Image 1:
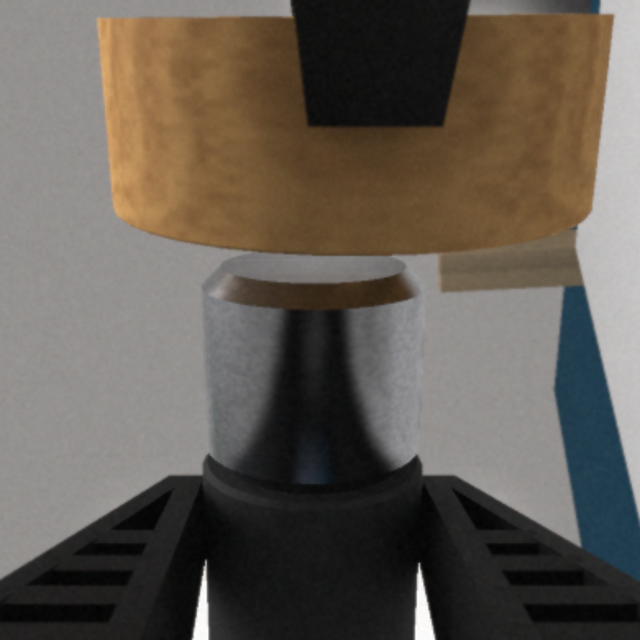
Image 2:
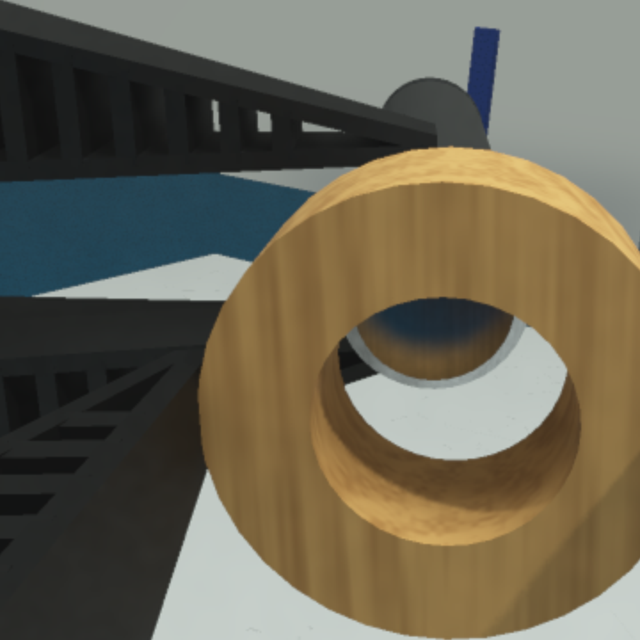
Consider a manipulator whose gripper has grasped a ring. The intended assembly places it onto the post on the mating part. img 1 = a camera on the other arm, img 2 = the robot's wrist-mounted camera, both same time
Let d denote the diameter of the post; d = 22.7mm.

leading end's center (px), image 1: [349, 200]
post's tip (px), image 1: [313, 264]
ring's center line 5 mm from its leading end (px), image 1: [350, 149]
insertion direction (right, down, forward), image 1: [0.00, 0.95, 0.32]
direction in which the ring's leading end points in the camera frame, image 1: [0.01, 0.92, 0.38]
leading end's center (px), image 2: [452, 355]
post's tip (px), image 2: [434, 305]
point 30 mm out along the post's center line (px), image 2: [437, 425]
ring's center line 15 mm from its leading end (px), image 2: [445, 415]
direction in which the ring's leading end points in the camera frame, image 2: [0.05, -0.26, 0.96]
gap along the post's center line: 6 mm
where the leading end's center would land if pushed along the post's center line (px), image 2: [451, 334]
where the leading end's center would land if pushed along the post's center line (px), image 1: [348, 261]
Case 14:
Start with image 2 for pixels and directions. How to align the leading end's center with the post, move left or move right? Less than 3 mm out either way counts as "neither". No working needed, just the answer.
neither
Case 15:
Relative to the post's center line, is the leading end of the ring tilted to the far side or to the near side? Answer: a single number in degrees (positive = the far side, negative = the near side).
+1
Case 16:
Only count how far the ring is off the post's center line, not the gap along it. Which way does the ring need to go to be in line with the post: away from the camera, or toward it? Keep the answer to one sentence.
It needs to go toward the camera.
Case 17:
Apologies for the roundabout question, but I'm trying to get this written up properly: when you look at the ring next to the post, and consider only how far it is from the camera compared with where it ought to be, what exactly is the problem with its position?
It's too far from the camera
